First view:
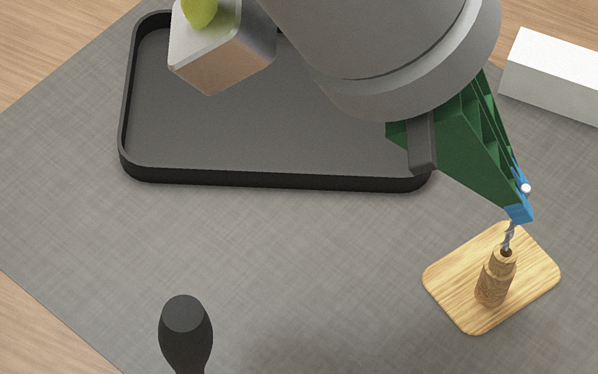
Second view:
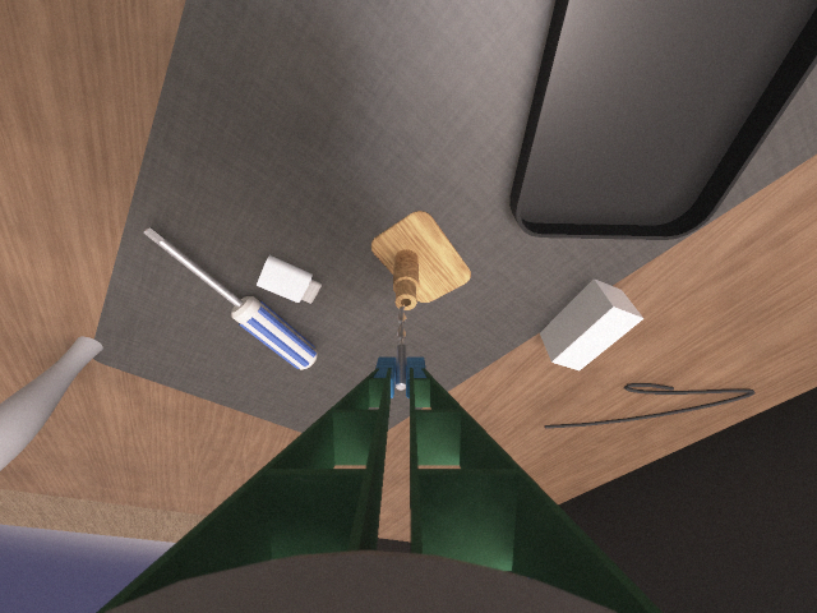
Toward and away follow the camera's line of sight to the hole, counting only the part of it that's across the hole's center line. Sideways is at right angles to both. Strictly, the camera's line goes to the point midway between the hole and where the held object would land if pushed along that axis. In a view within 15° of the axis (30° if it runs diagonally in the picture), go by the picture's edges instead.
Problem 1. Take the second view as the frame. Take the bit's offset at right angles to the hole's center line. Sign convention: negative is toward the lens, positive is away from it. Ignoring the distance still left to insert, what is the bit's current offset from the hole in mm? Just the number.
-3.0
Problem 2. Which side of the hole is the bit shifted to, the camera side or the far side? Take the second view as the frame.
The camera side, 3.0 mm.
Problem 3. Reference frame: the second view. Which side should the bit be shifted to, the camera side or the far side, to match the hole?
The far side, 3.0 mm.
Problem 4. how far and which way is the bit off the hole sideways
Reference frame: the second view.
2.2 mm left
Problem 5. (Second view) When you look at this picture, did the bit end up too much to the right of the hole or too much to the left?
left
